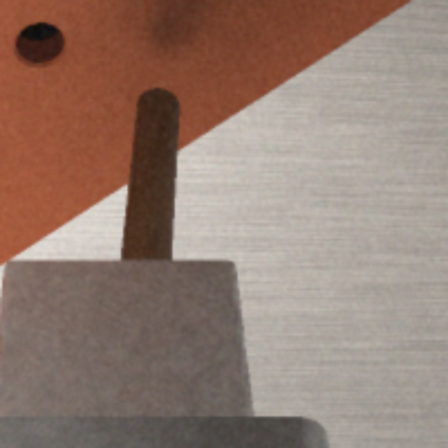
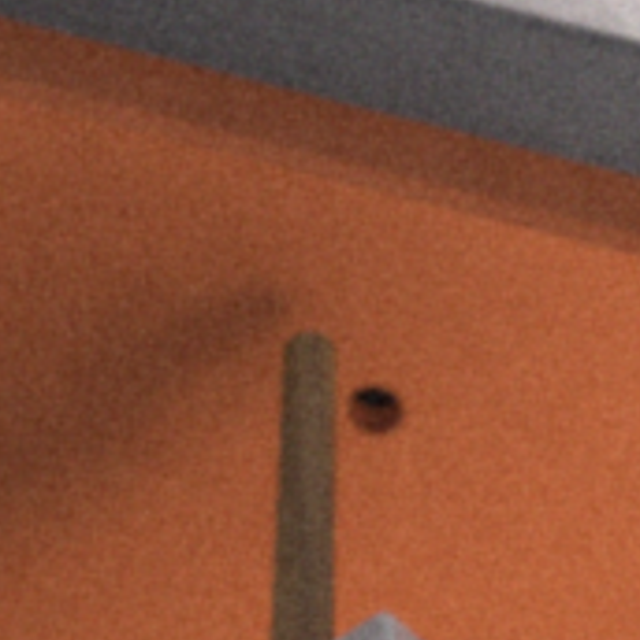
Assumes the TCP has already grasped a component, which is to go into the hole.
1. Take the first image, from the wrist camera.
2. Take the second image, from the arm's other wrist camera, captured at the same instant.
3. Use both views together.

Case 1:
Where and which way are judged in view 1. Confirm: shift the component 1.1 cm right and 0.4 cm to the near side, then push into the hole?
Not yet. That move goes the wrong way. Tilt the component's rear end 10° right and 6° to the far side, pivoting on its tip. Move the component 1.1 cm left and 0.4 cm to the near side. Then slide it straight in.
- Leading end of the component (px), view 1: [158, 105]
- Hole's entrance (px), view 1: [40, 45]
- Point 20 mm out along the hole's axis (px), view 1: [54, 186]
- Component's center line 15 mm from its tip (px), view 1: [150, 206]
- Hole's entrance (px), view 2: [373, 412]
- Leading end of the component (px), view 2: [309, 349]
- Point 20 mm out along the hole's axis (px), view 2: [363, 567]
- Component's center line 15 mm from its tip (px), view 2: [306, 495]
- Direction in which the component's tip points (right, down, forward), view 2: [0.02, -0.53, 0.85]
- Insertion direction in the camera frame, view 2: [0.08, -0.36, 0.93]
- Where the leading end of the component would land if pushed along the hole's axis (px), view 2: [316, 305]
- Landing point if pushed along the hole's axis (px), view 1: [149, 61]
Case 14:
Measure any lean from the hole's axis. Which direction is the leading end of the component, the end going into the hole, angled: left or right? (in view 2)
left
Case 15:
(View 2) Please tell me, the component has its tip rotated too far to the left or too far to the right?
Too far to the left.
